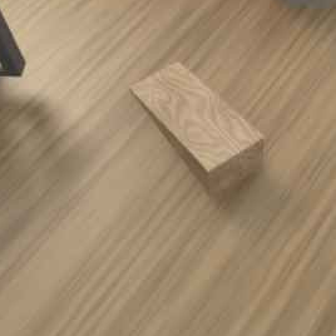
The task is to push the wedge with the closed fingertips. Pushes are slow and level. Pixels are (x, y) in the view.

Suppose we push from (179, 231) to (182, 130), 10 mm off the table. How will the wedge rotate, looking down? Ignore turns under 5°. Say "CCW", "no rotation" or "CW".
CW

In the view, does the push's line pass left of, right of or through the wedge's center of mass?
Left of it

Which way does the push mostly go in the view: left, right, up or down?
up
